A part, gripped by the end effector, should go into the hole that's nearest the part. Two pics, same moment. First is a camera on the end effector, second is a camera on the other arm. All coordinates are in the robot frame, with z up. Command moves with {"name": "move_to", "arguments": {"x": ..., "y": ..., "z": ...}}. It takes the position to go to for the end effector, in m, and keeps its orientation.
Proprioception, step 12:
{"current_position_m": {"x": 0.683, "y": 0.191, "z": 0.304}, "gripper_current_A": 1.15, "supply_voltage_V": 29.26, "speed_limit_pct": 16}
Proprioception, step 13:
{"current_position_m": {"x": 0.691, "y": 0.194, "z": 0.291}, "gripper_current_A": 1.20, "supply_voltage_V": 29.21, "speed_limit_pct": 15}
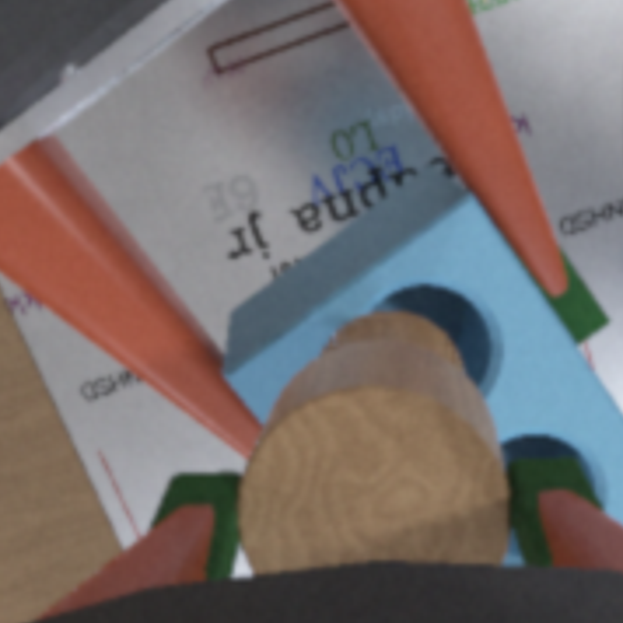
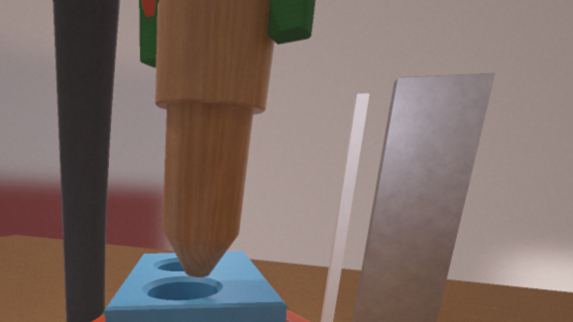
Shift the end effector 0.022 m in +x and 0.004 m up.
{"name": "move_to", "arguments": {"x": 0.713, "y": 0.194, "z": 0.295}}
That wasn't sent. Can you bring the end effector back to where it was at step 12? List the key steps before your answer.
Now at {"x": 0.691, "y": 0.194, "z": 0.291}
Move by {"x": -0.008, "y": -0.003, "z": 0.013}
x: 0.691 - 0.008 = 0.683
y: 0.194 - 0.003 = 0.191
z: 0.291 + 0.013 = 0.304
Final answer: {"name": "move_to", "arguments": {"x": 0.683, "y": 0.191, "z": 0.304}}
